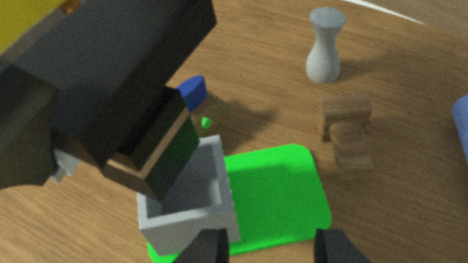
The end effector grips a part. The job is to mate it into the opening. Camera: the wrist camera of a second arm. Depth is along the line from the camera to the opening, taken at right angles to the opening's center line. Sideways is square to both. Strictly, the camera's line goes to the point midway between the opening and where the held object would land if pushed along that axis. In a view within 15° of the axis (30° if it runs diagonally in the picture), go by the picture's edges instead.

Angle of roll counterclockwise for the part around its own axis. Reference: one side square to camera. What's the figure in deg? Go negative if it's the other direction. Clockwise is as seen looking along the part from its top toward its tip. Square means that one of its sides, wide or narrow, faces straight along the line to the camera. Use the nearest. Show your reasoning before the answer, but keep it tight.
Across its tip, its midline runs from [133, 189] to [170, 135]
Square to the camera, that would run from [122, 180] to [182, 143]
So it's rolled about 30° counterclockwise
So: 30
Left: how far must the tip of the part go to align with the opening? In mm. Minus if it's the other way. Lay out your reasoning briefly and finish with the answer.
Tip at [152, 161], opening at [180, 179]
Gap along the axis ≈ 19.7 mm
Pushed straight in, it lands at [164, 186]
Its miss has a component of 18.2 px left
Scale that way ≈ 2.23 px/mm
Offset = 18.2 / 2.23 = 8.2 mm
So: -8.2
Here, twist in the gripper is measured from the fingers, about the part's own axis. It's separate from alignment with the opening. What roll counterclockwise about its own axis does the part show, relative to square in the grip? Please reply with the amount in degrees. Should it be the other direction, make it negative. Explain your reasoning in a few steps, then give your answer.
Across its tip, its midline runs from [133, 189] to [170, 135]
Square in the fingers, that would run from [134, 190] to [170, 134]
So it's rolled about 2° clockwise
So: -2
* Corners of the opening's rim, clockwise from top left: [144, 157], [211, 143], [221, 202], [148, 218]
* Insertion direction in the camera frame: [0.02, 0.48, 0.88]
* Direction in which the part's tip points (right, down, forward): [0.09, 0.46, 0.89]
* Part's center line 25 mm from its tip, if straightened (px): [134, 122]
